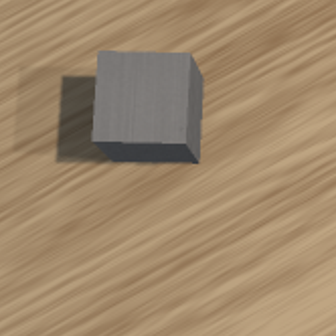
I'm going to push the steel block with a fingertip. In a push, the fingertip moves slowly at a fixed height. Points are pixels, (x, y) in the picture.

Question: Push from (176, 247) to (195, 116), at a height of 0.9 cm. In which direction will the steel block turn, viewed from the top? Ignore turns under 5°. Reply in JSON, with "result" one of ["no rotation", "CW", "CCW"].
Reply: {"result": "CCW"}
